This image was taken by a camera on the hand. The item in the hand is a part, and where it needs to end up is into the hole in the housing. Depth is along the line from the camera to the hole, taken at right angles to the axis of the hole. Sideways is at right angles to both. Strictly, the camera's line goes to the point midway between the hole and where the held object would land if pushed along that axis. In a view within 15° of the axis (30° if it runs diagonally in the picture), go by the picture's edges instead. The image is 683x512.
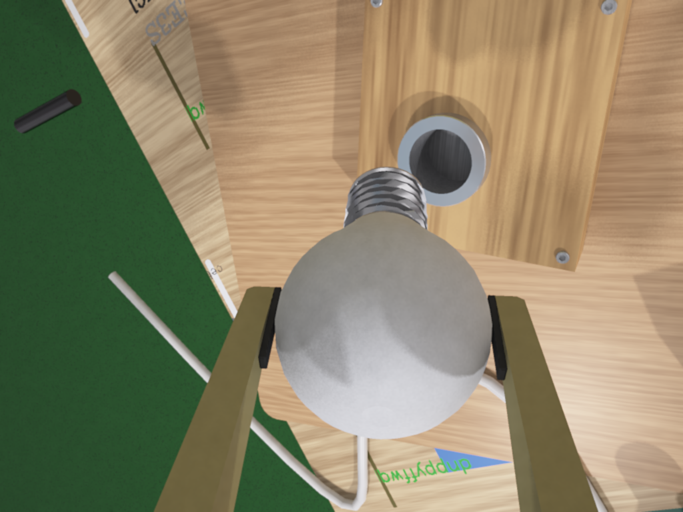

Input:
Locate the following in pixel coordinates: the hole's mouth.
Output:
(439,162)
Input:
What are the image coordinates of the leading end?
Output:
(386,198)
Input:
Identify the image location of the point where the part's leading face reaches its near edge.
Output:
(415,179)
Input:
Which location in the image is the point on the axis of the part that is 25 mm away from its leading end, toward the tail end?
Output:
(384,246)
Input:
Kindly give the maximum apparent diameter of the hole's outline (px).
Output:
65
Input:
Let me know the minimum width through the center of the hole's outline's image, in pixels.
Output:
62
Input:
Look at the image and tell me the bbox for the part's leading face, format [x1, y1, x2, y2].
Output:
[350, 167, 422, 226]
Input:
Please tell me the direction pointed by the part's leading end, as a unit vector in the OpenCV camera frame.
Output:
[0.08, -0.64, 0.77]
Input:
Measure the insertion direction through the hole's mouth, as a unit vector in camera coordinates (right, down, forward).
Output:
[0.45, -0.32, 0.84]
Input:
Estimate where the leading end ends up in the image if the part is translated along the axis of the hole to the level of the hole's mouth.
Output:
(440,165)
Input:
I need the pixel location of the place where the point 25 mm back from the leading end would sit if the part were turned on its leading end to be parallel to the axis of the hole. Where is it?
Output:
(353,218)
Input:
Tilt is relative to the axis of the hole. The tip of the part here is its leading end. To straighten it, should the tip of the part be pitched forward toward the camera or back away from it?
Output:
The tip should be pitched forward toward the camera.
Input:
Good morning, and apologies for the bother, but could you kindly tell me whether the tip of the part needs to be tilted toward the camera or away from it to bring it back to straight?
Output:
Toward
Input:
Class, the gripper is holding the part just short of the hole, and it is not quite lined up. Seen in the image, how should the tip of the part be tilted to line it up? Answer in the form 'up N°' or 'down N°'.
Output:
down 28°
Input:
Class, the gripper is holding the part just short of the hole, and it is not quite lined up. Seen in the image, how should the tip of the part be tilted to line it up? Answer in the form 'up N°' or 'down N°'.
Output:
down 28°
